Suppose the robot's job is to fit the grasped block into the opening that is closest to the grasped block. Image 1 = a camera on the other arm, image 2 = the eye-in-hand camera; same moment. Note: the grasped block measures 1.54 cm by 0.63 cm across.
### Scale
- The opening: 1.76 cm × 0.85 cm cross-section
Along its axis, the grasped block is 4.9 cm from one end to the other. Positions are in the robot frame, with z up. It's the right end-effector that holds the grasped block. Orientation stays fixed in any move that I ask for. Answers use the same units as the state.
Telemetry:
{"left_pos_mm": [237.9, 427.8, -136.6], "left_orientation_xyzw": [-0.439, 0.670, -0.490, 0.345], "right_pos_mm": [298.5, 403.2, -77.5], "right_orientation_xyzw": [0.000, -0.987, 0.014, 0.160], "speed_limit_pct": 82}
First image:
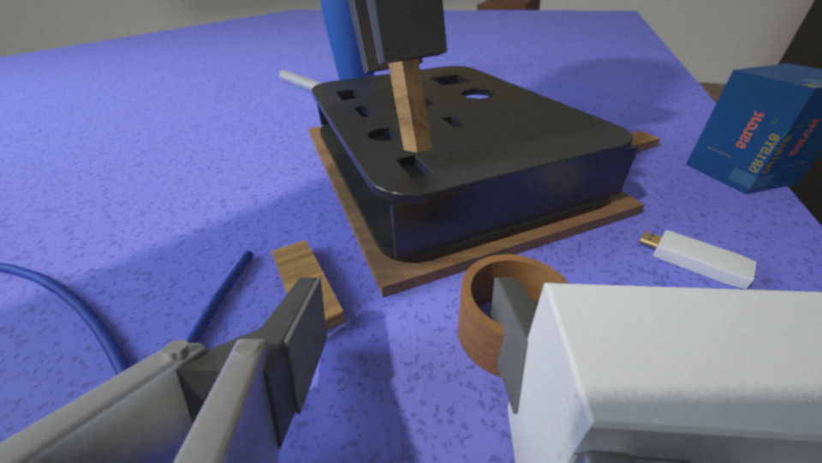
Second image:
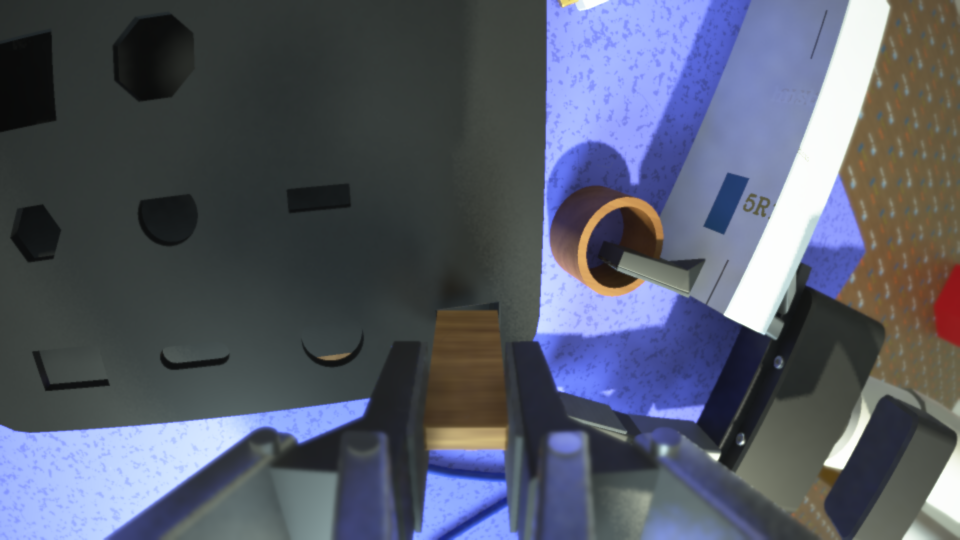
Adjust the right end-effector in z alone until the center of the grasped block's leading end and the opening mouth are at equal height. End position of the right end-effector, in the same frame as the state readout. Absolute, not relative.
[298.5, 403.2, -82.7]
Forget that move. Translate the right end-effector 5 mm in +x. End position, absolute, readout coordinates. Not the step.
[303.5, 403.2, -77.5]
